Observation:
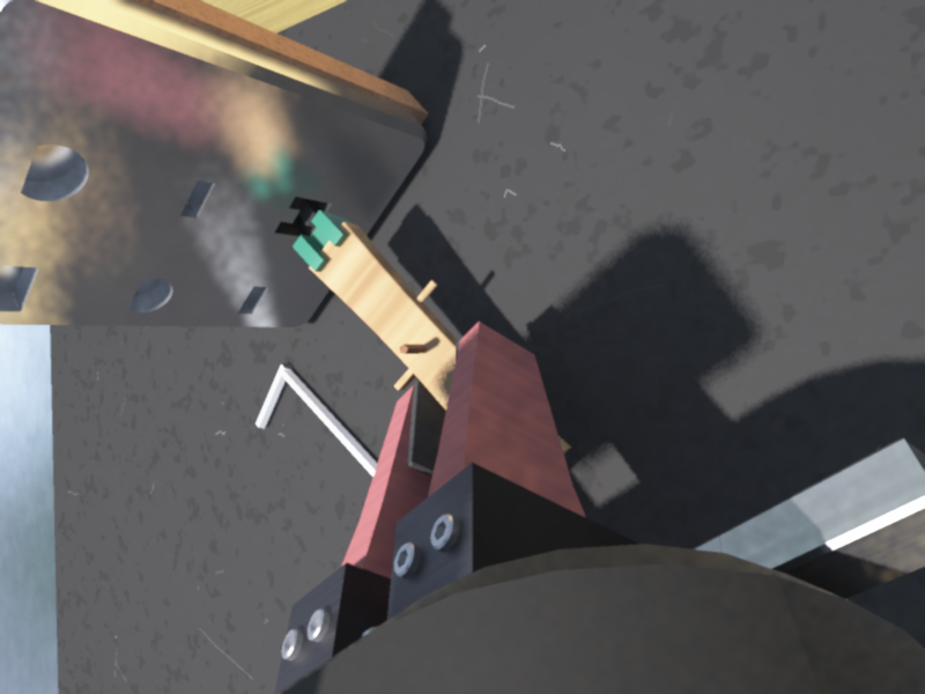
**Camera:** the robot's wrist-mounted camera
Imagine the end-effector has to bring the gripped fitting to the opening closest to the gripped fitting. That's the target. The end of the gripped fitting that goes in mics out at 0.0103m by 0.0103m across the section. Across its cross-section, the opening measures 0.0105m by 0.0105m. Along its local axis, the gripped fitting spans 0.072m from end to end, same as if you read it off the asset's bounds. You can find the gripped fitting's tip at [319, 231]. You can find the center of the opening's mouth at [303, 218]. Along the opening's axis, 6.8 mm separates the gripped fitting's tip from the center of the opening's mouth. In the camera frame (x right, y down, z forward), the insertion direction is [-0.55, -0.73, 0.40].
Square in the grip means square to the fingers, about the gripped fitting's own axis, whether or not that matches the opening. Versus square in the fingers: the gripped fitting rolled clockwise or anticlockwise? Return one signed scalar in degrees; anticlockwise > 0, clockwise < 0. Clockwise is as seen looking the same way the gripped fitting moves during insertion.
-15
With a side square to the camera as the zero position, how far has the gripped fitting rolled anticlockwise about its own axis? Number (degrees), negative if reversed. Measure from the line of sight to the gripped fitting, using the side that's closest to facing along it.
19
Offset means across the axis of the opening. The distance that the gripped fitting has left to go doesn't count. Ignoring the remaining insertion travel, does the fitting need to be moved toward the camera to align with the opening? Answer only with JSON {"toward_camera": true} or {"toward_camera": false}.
{"toward_camera": false}
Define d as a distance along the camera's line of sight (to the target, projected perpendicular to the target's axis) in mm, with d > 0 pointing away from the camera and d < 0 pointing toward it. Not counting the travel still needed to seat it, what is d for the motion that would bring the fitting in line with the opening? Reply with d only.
1
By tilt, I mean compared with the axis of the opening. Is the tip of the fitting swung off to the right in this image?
No.
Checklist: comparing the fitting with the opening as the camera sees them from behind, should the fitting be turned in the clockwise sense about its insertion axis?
No
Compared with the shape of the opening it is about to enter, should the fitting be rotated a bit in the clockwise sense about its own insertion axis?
No
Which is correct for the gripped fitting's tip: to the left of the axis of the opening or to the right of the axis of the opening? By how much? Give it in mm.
1 mm right
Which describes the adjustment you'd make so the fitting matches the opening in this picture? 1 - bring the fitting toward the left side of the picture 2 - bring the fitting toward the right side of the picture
1
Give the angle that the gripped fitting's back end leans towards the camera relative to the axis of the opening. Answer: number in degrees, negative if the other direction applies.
-6
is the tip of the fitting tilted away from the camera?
no
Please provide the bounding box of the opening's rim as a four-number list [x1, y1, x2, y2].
[276, 196, 329, 238]
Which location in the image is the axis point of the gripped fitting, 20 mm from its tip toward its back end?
[375, 291]
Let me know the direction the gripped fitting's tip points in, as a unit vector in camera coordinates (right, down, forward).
[-0.66, -0.69, 0.28]
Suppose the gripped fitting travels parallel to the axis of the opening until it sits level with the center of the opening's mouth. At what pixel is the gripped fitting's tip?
[305, 211]
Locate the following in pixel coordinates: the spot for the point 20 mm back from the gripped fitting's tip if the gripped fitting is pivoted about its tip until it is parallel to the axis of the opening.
[363, 294]
